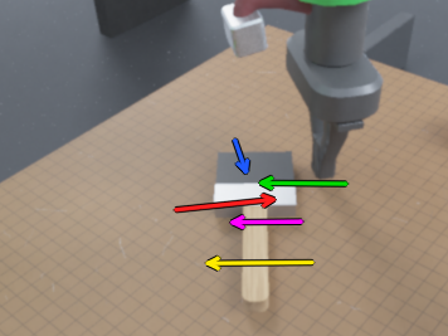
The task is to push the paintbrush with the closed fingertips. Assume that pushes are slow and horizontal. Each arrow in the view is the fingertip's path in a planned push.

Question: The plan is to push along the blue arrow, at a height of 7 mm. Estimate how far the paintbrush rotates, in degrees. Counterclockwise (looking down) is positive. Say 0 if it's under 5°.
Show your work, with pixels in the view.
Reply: The push goes from (235, 140) to (245, 171).
In the view, it goes mostly down.
The center of mass is at (255, 204).
The push's line passes through the center of mass.
Pushing down, through the center of mass, slides it with almost no turn.
Answer: 0
